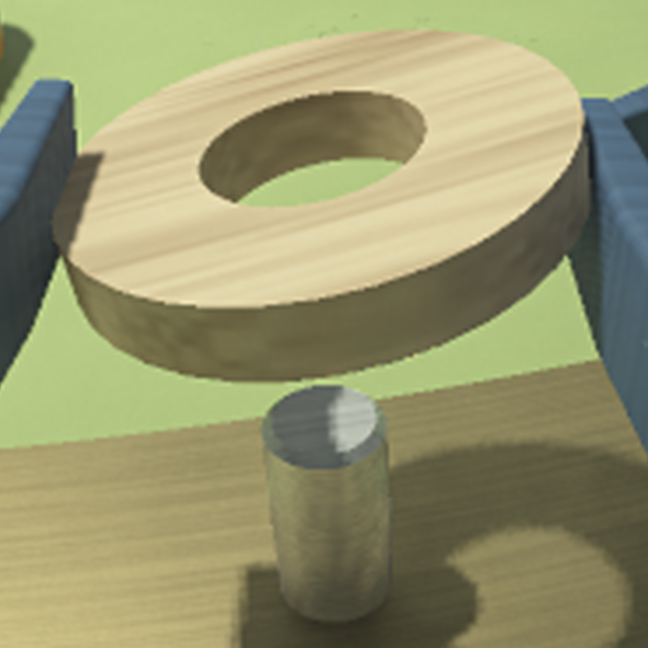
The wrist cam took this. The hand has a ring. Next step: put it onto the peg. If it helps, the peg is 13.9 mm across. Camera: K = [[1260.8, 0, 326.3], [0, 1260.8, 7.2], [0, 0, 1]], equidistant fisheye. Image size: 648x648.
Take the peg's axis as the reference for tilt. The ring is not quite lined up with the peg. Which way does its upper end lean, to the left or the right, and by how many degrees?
To the left, 8.4°
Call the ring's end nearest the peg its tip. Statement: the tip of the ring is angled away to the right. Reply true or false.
true
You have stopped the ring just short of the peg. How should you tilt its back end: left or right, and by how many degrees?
Right, 8.4°
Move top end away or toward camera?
toward
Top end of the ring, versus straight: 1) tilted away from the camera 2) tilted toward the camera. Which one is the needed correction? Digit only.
2
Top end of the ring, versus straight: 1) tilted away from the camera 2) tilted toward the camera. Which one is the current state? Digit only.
1
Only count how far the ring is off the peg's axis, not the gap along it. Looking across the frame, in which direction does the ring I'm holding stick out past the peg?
To the right.
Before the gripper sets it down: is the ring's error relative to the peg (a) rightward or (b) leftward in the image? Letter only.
a
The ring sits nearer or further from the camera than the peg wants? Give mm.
Further, 3.0 mm.
